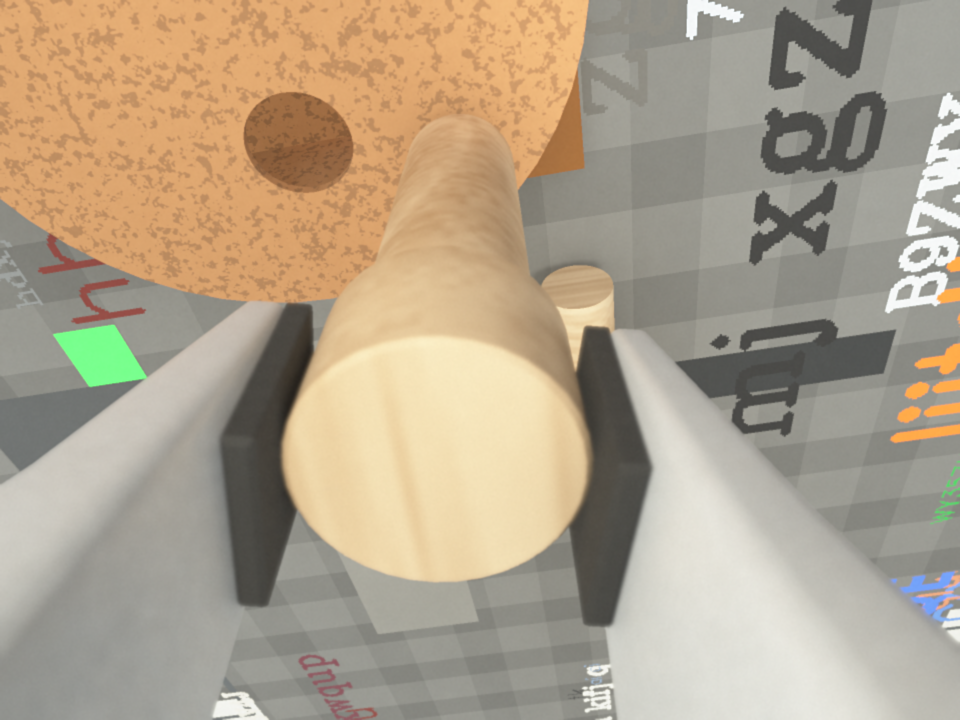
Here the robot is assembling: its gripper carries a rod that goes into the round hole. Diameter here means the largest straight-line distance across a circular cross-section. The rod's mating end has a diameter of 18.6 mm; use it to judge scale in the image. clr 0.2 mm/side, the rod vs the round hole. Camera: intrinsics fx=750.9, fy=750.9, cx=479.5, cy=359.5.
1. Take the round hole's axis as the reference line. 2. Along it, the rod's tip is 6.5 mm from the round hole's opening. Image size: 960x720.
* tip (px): (460, 169)
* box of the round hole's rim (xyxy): [243, 92, 353, 192]
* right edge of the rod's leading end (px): (513, 177)
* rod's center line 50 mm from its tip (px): (451, 293)
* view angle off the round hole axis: 27°
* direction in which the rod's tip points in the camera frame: [0.00, -0.51, 0.86]
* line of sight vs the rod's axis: 16°
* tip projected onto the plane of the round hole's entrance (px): (458, 151)
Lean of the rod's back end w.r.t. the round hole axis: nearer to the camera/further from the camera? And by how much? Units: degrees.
nearer, 11°
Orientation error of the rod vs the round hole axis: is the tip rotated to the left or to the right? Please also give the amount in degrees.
right, 5°
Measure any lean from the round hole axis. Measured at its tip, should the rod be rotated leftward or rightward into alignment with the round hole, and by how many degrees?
Leftward, 5°
